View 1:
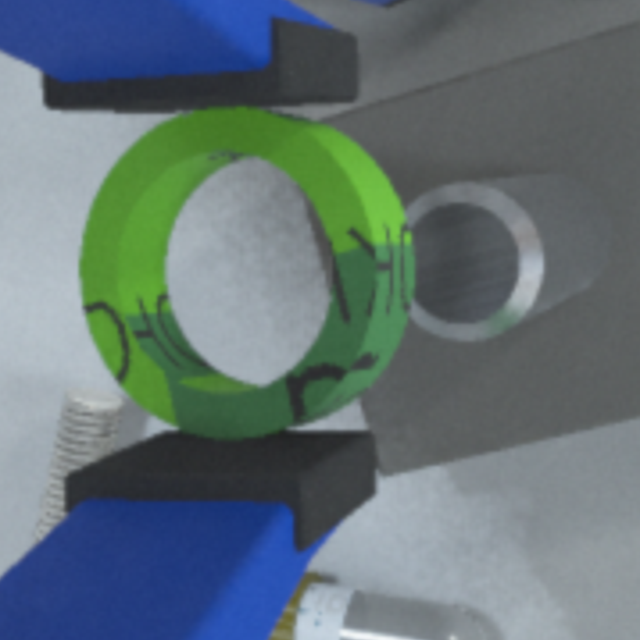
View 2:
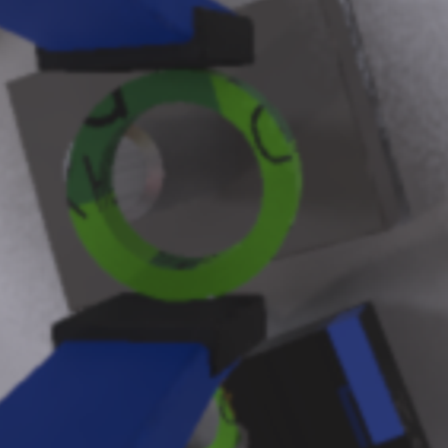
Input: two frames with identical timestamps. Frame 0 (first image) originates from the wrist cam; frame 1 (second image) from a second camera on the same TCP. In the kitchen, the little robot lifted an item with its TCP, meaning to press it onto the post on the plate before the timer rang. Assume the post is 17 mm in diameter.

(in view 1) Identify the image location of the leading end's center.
[266, 270]
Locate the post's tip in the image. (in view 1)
[459, 263]
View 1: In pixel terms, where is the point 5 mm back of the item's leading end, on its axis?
[244, 271]
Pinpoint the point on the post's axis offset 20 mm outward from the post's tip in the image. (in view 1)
[411, 278]
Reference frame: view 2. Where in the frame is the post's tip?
[108, 172]
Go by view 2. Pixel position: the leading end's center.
[191, 178]
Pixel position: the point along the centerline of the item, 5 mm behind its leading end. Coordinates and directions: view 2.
[185, 182]
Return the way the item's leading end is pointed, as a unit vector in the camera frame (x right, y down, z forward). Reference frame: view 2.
[0.15, -0.12, 0.98]
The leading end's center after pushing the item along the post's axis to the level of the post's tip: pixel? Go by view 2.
[212, 172]
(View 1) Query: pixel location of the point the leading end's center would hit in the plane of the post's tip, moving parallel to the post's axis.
[304, 262]
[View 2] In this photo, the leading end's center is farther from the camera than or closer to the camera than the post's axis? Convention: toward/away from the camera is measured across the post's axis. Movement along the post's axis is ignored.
Closer
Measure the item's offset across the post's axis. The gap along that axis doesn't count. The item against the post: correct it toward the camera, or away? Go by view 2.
away
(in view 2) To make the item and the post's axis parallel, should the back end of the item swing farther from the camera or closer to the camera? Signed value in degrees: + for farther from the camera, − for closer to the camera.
5.9
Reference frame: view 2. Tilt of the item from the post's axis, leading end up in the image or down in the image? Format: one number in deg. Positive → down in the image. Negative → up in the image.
-4.5
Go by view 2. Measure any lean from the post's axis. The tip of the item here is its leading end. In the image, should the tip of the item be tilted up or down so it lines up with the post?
down
